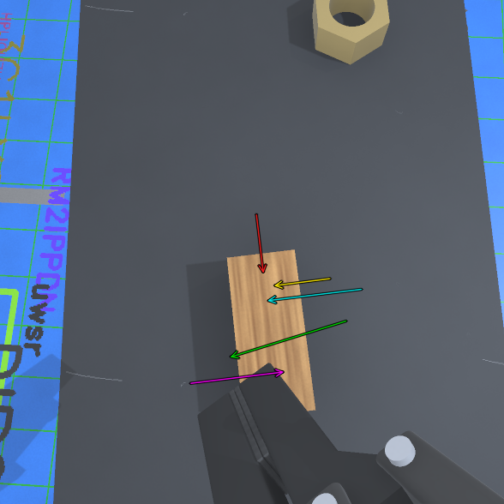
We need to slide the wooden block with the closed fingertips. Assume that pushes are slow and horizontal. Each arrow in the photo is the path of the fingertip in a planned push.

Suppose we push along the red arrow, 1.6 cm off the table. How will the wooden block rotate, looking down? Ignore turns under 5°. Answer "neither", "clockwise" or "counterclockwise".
neither
